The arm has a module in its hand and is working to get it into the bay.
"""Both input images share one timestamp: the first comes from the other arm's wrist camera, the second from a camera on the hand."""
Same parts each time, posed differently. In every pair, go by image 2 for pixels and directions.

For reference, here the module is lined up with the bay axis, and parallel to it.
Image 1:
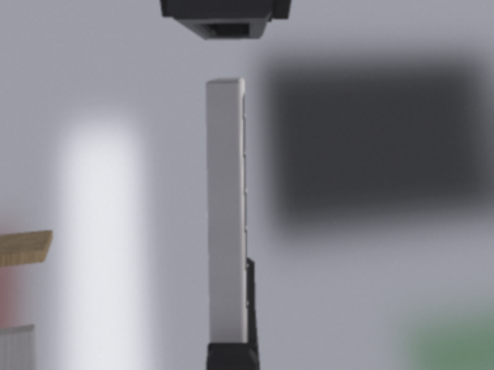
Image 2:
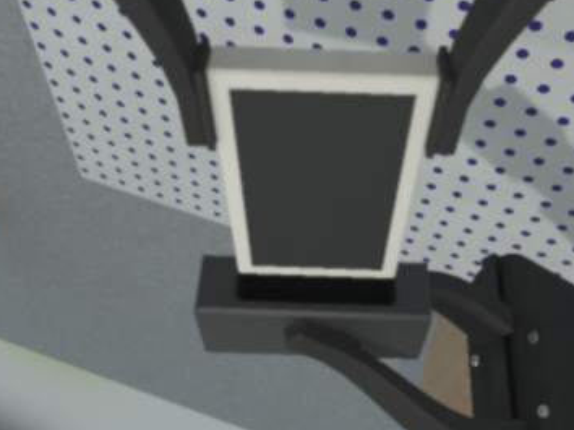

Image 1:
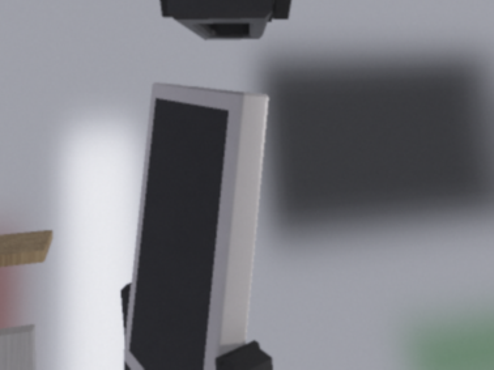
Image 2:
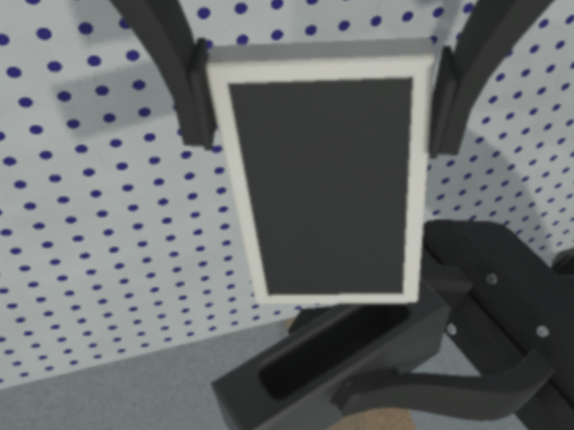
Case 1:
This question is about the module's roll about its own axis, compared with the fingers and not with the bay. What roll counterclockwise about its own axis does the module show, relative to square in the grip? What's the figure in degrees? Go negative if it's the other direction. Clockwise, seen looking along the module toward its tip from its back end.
-1
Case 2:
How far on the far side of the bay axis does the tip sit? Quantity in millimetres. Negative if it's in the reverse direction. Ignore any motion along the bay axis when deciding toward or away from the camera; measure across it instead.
8.7
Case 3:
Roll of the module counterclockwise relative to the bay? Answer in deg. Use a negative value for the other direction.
-36
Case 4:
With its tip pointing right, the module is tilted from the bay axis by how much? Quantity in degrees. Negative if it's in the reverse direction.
2
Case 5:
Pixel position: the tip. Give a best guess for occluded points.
(335, 292)
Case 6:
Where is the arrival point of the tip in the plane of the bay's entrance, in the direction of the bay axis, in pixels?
(336, 318)

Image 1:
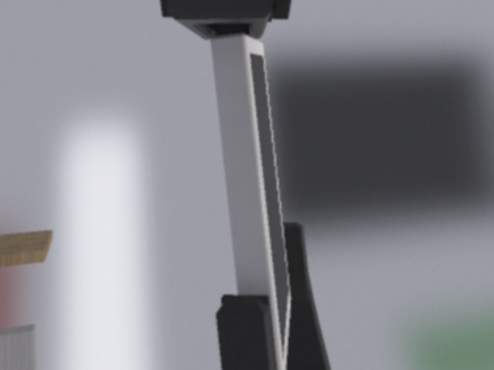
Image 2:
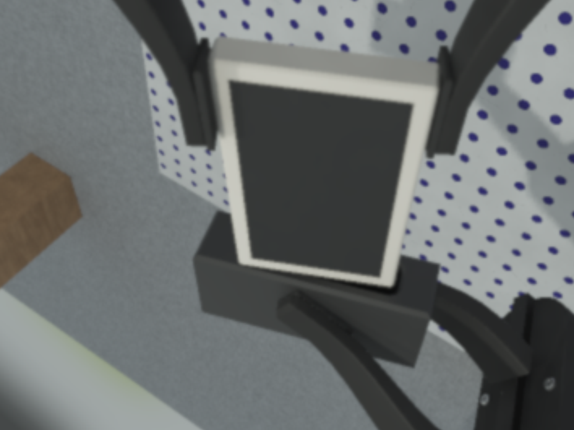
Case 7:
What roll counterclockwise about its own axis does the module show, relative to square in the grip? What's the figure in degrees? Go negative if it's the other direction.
-8
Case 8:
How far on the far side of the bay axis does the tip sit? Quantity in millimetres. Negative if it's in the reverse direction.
-4.0
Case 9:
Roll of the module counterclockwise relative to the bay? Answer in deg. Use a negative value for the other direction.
6
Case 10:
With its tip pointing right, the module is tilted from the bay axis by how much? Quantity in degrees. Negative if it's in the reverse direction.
1
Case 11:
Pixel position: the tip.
(317, 264)
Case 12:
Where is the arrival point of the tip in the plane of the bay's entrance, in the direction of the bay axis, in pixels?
(316, 268)

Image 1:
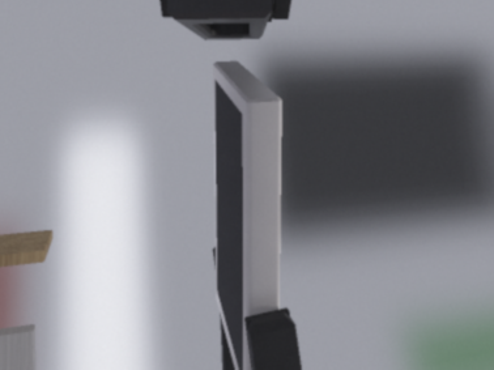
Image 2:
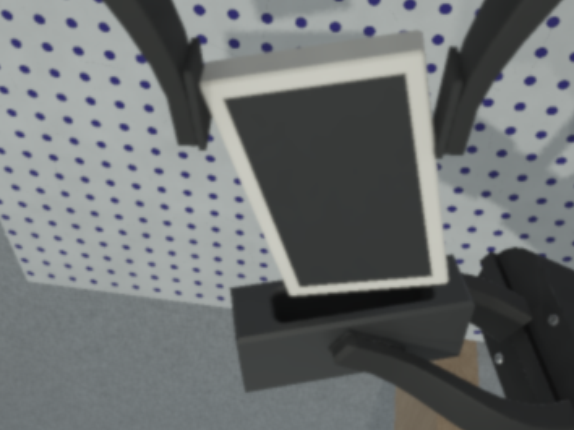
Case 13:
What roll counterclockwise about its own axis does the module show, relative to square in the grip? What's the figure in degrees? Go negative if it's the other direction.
-1
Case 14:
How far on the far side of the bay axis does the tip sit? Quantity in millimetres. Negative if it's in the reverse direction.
-3.4
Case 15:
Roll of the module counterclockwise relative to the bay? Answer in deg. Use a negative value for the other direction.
-13
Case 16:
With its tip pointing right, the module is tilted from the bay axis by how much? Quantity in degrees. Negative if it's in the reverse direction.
12
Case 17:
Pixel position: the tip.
(367, 278)
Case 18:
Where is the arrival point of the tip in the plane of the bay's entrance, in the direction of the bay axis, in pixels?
(365, 302)

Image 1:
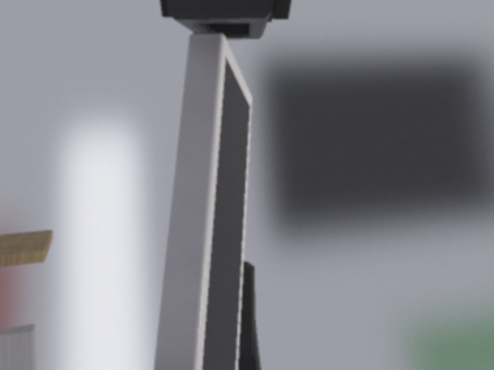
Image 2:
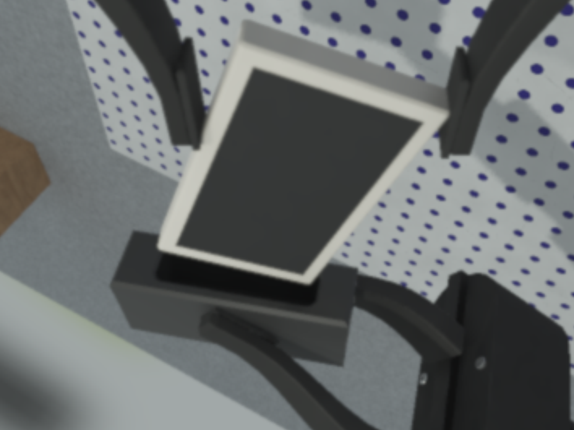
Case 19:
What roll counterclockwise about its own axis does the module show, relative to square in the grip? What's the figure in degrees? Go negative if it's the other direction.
0
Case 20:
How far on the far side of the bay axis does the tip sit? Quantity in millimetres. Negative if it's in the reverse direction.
0.3
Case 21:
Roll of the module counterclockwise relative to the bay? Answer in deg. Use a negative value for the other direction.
9
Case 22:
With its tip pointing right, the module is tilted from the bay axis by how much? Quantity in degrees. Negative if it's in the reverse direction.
-21
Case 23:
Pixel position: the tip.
(238, 256)
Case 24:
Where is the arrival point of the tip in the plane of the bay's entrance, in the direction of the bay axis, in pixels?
(240, 273)

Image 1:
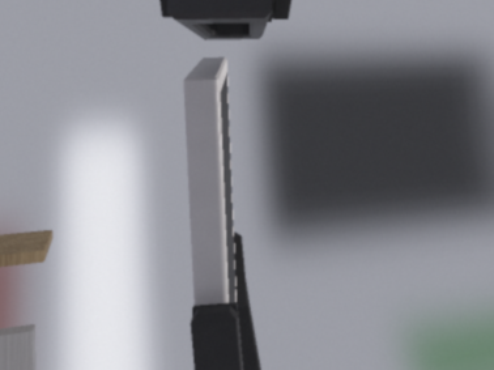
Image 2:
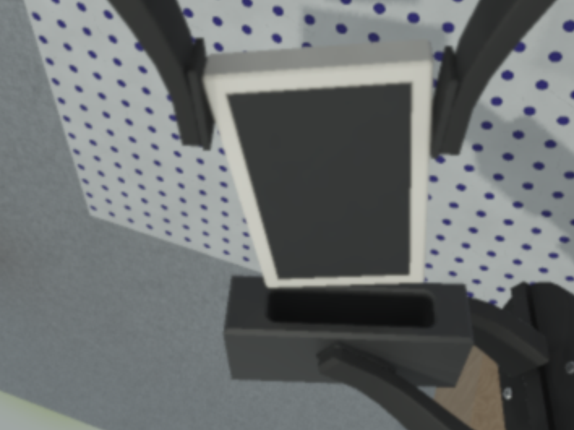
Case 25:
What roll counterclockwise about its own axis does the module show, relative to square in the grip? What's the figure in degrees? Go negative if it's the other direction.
0
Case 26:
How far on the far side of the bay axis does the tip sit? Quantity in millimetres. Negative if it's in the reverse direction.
5.9
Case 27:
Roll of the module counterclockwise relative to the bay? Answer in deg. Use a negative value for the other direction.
0
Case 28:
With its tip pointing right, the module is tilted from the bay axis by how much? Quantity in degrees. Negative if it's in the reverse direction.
7
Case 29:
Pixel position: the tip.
(344, 273)
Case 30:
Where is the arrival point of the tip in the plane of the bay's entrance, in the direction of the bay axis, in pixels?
(343, 290)
